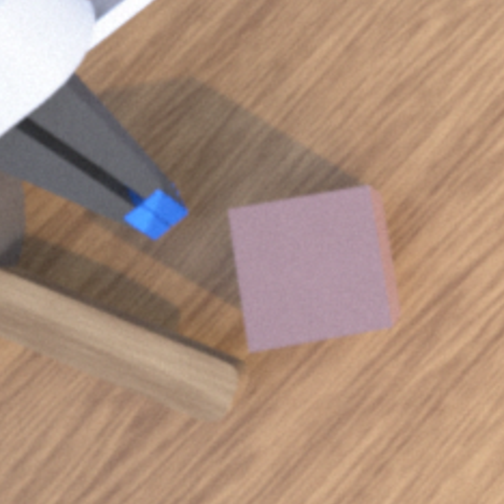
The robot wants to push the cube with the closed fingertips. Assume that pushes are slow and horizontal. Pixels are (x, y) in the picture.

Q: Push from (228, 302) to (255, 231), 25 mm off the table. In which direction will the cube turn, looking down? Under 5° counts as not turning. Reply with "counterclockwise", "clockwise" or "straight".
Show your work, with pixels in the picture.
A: In the picture, it goes mostly up.
The center of mass is at (321, 266).
The push's line passes left of the center of mass.
Pushing up, left of the center of mass, turns it clockwise.
Answer: clockwise
